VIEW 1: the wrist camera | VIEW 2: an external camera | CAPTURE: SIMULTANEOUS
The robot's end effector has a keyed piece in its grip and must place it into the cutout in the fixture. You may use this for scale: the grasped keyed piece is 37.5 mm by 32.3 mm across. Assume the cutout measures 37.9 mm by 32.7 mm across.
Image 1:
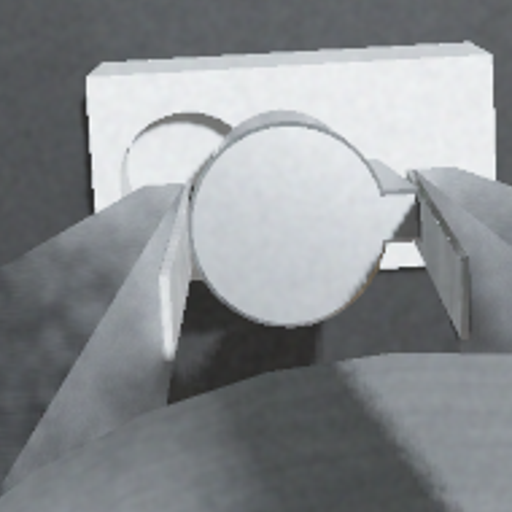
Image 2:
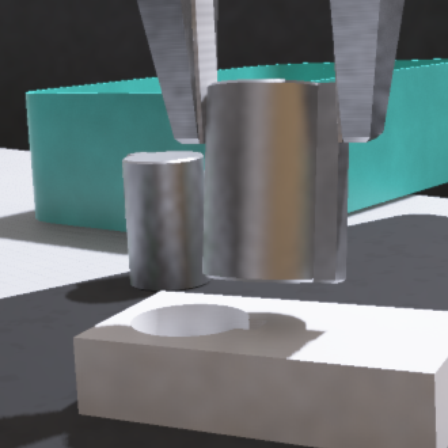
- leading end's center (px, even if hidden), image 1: (282, 183)
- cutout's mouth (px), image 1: (189, 180)
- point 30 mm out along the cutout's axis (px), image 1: (176, 226)
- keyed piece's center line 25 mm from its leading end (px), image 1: (284, 199)
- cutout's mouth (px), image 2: (189, 319)
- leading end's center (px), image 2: (263, 277)
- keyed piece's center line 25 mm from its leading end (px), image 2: (265, 183)
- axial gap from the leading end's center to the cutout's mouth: 12.4 mm
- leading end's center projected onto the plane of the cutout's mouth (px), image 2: (265, 323)
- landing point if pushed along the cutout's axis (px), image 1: (280, 166)
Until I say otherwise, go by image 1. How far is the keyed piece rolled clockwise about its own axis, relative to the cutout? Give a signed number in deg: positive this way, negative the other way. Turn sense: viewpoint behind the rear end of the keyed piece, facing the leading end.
0
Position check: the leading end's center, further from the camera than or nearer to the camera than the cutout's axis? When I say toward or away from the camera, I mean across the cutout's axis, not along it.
nearer
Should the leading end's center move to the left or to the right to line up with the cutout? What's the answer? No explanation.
left
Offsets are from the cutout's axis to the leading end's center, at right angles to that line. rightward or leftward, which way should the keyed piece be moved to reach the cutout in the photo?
leftward
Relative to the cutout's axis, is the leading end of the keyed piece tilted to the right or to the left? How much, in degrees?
1° right
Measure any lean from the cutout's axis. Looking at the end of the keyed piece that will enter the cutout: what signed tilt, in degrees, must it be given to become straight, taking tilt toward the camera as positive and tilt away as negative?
10°
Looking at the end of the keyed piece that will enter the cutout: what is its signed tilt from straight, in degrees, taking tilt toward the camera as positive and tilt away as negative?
-10°
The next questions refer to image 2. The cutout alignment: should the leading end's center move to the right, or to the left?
left
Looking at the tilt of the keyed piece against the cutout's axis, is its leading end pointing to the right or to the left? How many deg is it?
5° left
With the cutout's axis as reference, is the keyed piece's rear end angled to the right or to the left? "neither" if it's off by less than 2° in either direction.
right
